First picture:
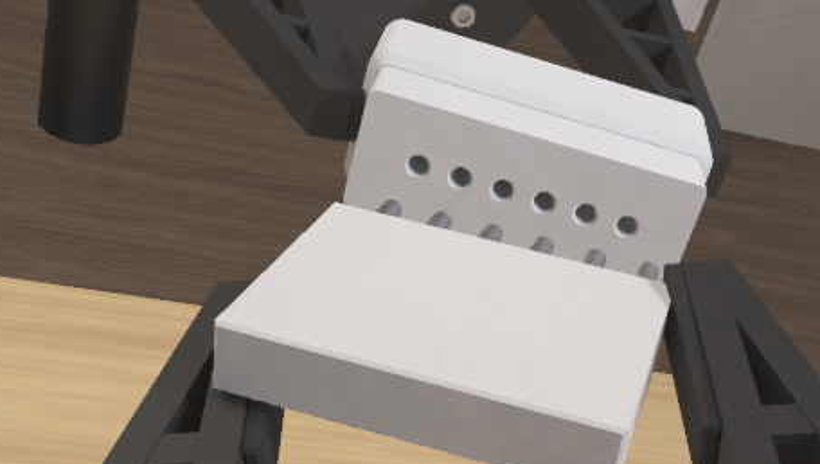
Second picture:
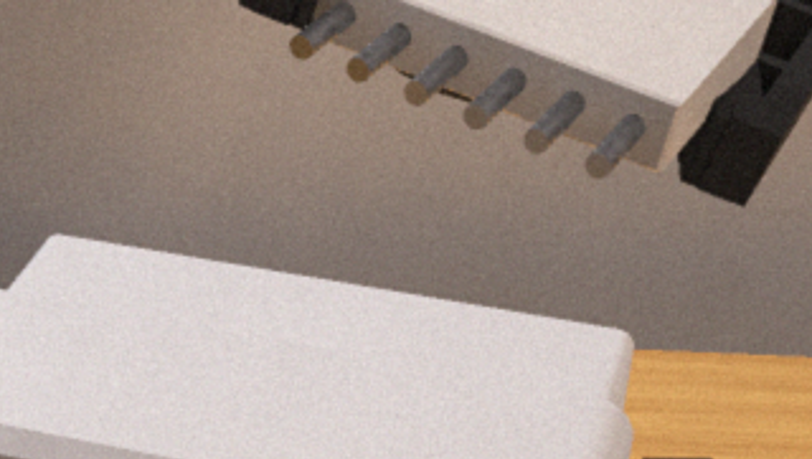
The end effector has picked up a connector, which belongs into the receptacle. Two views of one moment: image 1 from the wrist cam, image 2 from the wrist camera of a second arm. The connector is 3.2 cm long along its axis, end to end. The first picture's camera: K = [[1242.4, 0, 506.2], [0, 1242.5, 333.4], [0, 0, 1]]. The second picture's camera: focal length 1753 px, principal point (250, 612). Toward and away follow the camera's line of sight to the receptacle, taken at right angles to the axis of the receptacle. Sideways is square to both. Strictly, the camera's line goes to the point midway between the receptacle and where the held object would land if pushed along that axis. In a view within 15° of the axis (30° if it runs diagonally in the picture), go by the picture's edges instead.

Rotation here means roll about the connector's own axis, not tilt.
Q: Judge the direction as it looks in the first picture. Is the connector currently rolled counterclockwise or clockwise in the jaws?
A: clockwise

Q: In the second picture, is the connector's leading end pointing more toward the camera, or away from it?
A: toward
